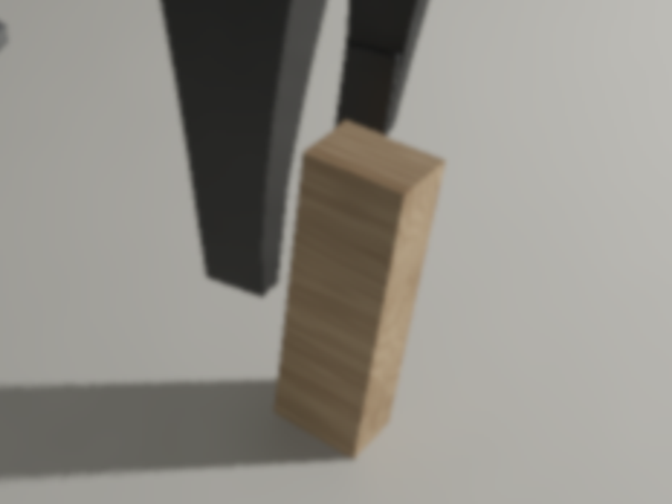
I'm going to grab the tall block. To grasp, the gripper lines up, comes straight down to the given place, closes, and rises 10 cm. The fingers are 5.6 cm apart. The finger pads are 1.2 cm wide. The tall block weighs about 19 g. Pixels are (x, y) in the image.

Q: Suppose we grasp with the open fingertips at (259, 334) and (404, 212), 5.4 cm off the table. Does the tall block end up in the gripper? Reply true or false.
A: true
